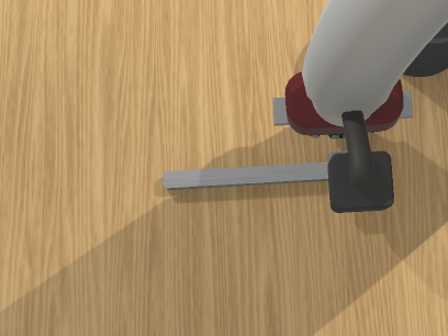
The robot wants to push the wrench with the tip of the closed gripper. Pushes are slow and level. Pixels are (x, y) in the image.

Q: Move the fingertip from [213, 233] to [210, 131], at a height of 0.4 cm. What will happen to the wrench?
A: It slides, and turns clockwise by about 35° (seen from above).

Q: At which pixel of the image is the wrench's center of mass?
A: [276, 174]
